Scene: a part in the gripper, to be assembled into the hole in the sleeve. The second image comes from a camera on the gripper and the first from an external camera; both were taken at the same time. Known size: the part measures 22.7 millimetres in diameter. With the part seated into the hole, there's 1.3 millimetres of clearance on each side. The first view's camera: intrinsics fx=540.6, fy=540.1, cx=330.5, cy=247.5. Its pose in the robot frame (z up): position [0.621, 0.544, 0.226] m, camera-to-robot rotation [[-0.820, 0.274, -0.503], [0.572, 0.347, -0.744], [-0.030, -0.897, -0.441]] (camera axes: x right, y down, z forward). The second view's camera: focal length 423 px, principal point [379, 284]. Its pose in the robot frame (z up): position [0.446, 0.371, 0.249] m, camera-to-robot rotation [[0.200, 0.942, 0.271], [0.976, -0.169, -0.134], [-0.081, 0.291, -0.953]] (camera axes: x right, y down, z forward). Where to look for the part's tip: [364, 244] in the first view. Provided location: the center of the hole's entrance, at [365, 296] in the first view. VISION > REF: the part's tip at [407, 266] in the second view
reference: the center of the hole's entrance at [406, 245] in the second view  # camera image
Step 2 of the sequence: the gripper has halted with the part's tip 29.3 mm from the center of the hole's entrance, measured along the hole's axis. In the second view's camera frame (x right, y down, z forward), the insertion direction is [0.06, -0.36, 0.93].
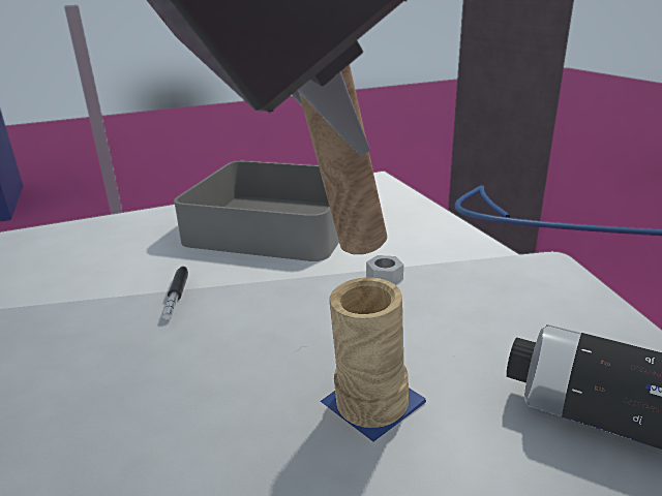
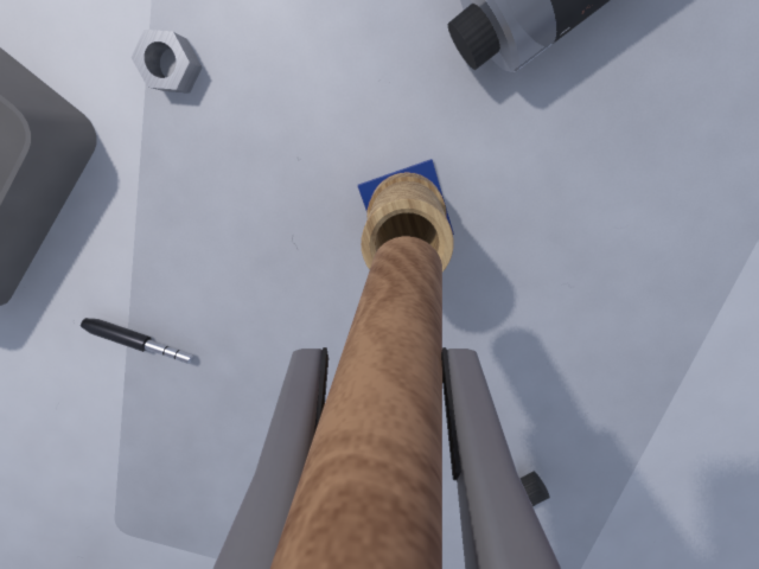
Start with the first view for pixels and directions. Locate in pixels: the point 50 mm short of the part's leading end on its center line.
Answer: [340, 144]

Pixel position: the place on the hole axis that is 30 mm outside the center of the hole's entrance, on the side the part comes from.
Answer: [362, 244]

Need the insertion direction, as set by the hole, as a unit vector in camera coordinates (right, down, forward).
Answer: [0.09, 0.87, 0.48]

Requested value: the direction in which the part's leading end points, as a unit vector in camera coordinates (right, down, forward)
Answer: [0.24, 0.86, 0.46]

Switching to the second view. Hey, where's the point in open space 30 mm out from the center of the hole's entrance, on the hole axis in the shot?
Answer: [407, 271]

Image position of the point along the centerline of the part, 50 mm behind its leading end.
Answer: [391, 365]

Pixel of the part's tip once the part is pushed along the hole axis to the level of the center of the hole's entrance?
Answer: [407, 242]

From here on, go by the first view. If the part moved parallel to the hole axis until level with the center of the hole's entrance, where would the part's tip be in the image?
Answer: [367, 295]

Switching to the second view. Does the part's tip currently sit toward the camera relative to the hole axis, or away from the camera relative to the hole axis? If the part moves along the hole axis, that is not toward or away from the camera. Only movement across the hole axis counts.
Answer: Toward

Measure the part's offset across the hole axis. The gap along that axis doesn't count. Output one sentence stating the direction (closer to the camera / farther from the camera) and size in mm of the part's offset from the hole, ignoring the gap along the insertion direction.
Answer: The part is 1 mm closer to the camera.

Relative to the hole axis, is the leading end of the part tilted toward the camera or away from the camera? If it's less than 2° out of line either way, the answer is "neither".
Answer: Toward

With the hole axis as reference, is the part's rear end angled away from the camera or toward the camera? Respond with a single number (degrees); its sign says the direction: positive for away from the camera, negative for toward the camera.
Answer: +7.7

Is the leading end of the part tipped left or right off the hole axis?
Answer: Right

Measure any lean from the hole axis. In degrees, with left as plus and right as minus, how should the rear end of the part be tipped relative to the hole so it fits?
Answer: -4.6°
